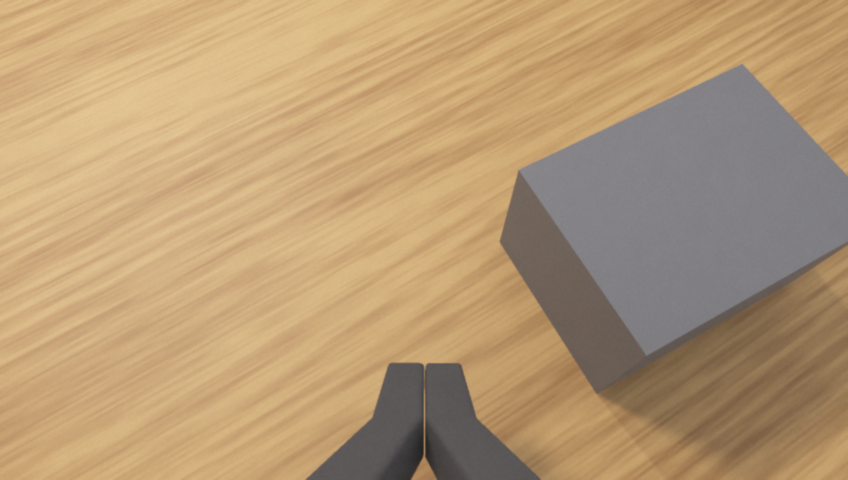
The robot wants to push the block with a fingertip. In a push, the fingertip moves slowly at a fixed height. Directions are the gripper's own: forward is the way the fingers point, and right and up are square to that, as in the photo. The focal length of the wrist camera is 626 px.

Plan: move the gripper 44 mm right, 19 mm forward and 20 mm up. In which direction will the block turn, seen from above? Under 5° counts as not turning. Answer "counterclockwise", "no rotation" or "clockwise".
no rotation

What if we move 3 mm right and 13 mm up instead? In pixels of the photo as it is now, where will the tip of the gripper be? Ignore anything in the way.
(437, 332)

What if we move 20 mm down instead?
(424, 455)

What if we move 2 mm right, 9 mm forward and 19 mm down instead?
(432, 431)
